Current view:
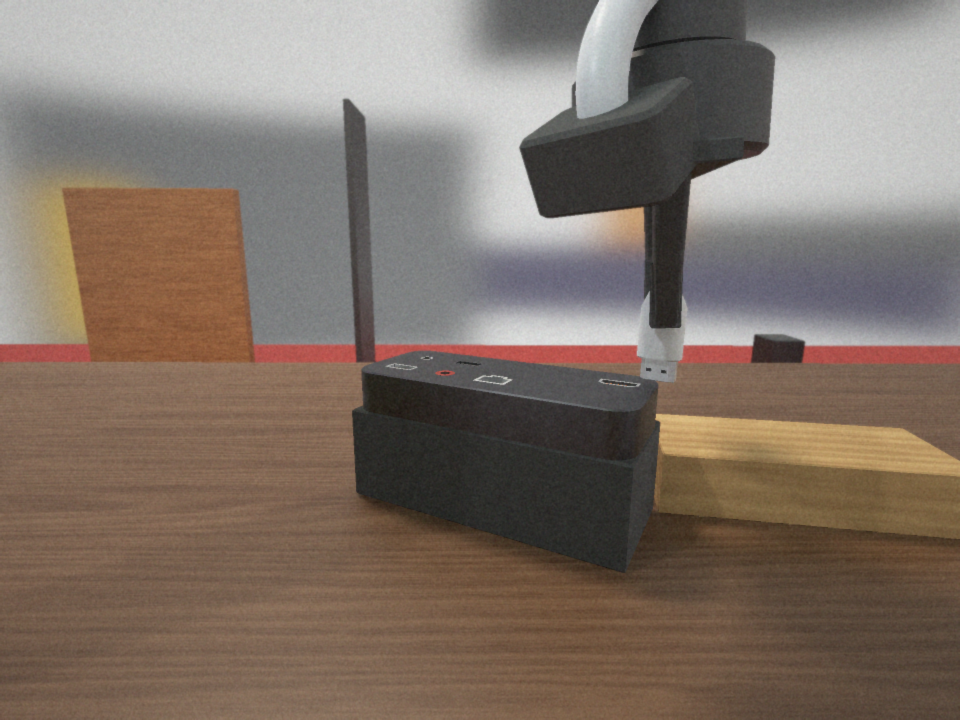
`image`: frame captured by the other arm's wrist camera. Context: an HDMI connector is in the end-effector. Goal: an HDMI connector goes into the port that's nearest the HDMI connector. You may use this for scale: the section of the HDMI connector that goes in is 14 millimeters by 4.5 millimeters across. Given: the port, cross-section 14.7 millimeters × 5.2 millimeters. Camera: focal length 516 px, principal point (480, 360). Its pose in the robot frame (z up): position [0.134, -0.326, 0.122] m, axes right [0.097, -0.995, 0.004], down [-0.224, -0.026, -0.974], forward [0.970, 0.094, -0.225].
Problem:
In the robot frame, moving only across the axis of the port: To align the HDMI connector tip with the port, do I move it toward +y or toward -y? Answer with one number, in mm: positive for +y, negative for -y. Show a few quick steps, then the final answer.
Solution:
Move to the right ≈ -15.2 mm, along [-0.21, -0.98, 0.00]
Move away from the viewer ≈ -0.2 mm, along [0.98, -0.21, 0.00]
y: -15.2 × -0.98 + -0.2 × -0.21 = 14.9 mm
Final answer: 14.9
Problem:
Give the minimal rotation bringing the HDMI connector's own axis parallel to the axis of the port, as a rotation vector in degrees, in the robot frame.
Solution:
[-2, -4, 0]
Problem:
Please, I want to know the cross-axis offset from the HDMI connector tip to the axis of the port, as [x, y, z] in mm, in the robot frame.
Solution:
[3.0, 14.9, 0.0]
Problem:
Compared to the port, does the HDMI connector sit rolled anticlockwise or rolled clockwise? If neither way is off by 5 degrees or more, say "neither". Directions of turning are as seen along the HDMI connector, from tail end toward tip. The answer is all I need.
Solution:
clockwise
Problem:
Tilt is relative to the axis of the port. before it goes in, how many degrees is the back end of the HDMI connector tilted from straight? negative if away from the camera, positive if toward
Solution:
-4°
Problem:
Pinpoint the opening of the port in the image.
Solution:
(618, 383)
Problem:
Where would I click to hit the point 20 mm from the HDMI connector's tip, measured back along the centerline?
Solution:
(661, 332)
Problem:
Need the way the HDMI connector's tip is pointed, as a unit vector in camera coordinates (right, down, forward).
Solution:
[-0.04, 0.99, 0.16]
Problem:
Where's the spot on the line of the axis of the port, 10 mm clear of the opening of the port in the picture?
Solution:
(620, 360)
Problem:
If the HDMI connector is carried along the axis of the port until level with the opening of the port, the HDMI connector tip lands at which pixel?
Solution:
(656, 386)
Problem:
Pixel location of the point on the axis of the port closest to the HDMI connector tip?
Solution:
(619, 377)
